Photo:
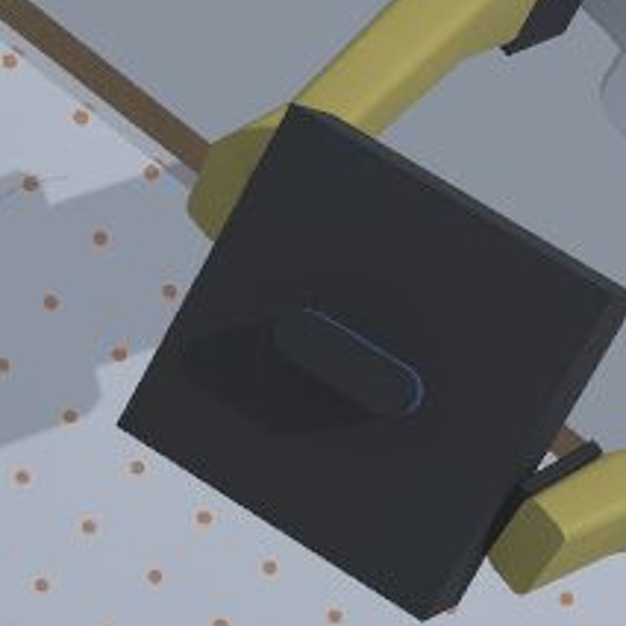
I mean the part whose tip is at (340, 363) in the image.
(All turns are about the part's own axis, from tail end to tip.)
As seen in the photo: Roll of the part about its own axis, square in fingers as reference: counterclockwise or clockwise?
Counterclockwise
